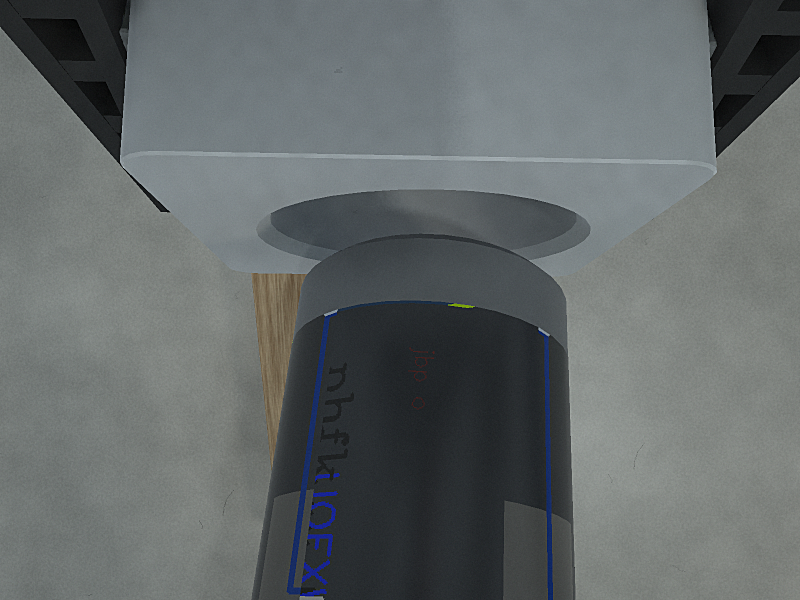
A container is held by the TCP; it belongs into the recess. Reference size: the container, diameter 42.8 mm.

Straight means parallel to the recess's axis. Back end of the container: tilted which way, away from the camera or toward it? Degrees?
Toward the camera, 19°
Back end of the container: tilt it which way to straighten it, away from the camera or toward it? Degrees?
Away from the camera, 19°
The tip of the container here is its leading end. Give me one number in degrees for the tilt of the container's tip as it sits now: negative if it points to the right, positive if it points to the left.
-3°
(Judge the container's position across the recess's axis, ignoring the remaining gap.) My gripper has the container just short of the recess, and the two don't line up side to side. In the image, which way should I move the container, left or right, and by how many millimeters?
Left, 1.7 mm
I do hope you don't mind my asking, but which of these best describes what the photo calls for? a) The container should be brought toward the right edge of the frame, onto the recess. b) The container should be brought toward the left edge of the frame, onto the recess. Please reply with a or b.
b
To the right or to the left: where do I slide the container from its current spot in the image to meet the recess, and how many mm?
To the left, 1.7 mm
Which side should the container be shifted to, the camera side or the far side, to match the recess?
The camera side, 4.2 mm.
